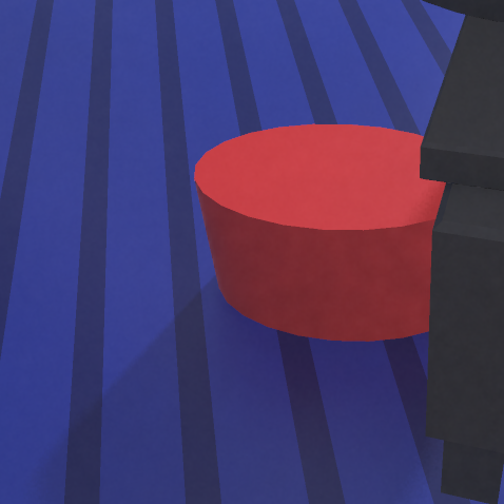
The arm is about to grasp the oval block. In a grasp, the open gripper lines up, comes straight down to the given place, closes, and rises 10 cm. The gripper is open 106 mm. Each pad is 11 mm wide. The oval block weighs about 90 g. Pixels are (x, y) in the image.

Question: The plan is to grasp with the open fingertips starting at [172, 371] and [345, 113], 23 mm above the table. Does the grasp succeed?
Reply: Yes
